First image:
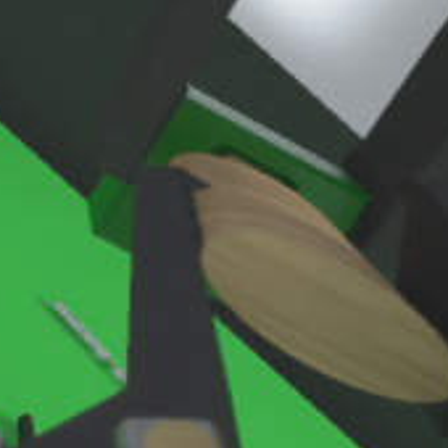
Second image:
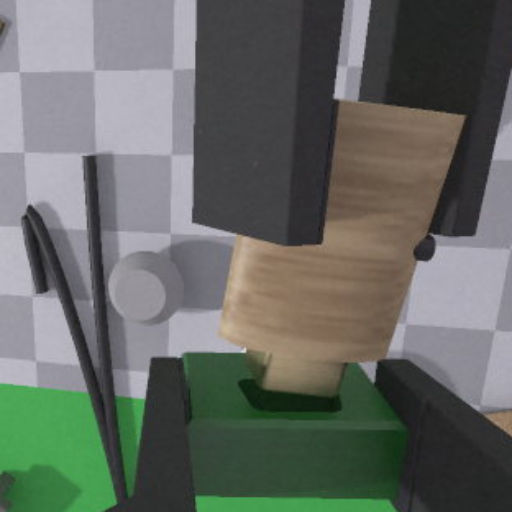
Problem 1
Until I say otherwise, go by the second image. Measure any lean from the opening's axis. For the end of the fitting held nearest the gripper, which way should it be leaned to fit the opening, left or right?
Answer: left

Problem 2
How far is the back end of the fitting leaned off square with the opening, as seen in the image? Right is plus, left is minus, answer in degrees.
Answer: 7.0°
